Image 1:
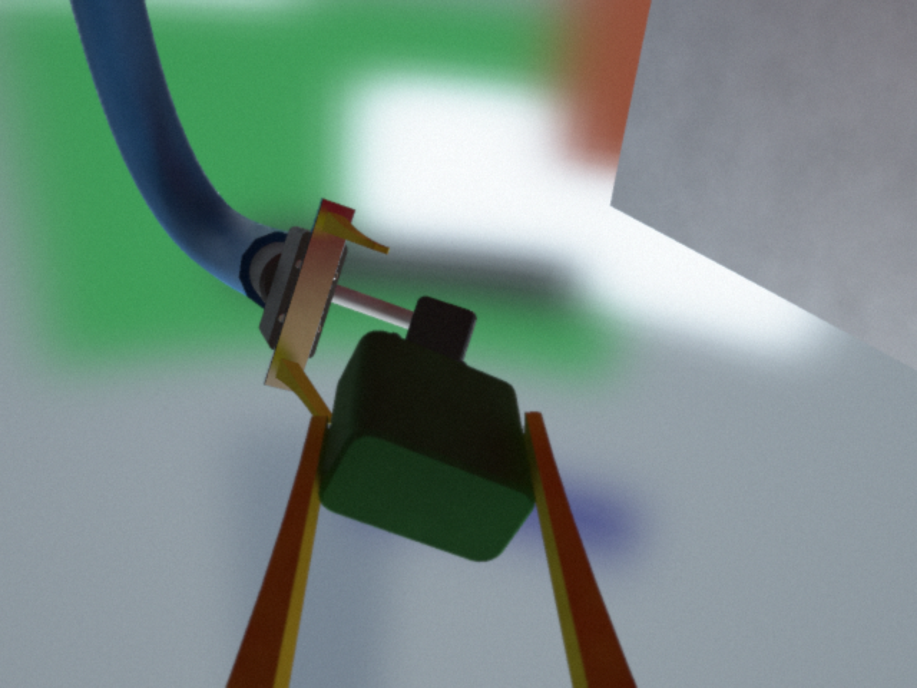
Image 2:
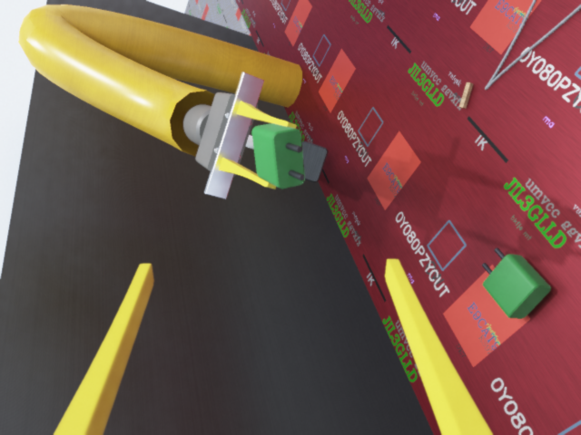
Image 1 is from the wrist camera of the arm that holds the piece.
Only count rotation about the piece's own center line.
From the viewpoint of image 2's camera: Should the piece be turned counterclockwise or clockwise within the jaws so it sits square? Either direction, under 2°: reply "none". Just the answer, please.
Clockwise
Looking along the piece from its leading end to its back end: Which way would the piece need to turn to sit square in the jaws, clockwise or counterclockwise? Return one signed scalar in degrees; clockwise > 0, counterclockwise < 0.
27
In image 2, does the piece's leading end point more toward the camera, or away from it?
Toward
